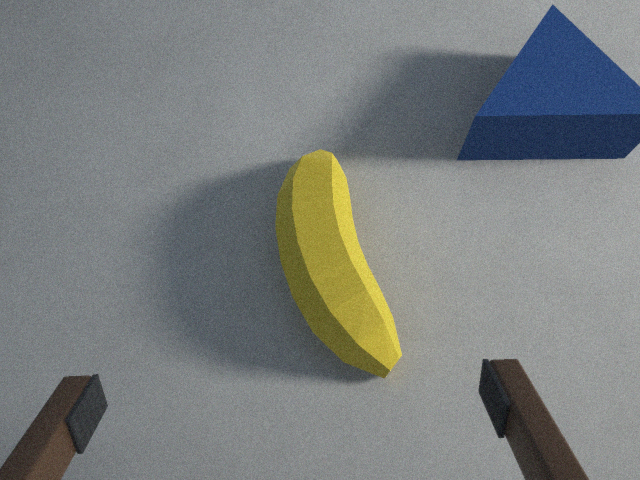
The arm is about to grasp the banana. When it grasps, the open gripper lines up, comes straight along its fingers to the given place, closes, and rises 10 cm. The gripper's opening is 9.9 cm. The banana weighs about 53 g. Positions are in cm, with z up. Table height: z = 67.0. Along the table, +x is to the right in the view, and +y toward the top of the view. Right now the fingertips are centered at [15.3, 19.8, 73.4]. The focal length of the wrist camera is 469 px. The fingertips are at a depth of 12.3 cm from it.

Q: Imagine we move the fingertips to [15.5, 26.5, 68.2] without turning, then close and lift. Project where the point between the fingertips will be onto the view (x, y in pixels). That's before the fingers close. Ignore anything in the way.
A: [310, 237]

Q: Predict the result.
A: It's held firmly, and lifts cleanly.
